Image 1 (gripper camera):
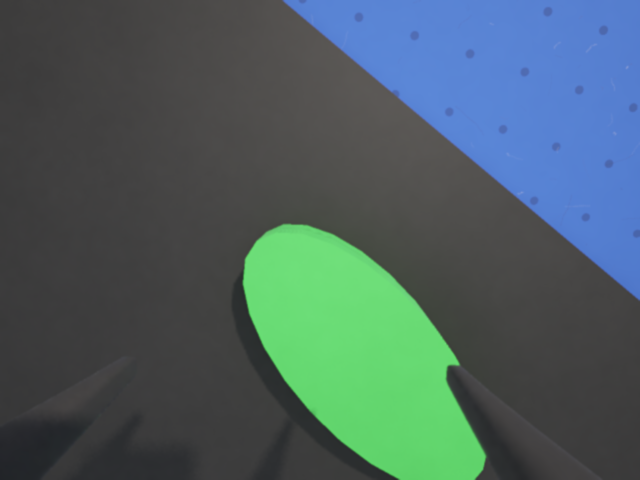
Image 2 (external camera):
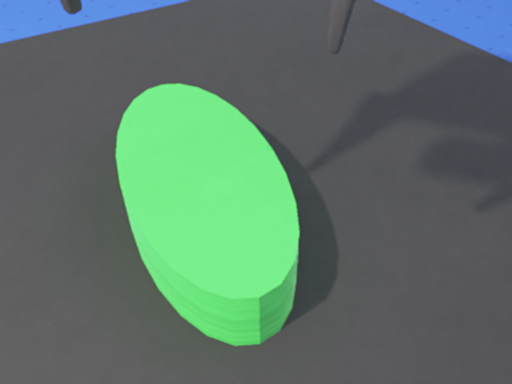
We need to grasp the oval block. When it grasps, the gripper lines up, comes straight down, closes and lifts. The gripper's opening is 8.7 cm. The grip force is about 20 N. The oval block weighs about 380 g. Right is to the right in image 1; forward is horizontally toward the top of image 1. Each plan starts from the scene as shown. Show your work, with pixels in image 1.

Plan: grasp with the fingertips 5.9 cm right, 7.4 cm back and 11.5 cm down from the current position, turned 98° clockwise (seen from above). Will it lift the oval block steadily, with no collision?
Open fingertips: (394, 455) and (422, 323)
Their height above the table: 2.1 cm
Way in: a finger hits the oval block at (401, 476).
Answer: No

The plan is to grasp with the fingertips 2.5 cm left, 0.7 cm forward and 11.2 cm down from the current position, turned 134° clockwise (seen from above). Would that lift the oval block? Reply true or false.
Open fingertips: (213, 311) and (318, 203)
Their height above the table: 2.4 cm
Way in: clear.
The fingers overlap it by 1.1 cm from their tips.
They meet a corner or a slope.
That's too steep for friction to hold.
Answer: false
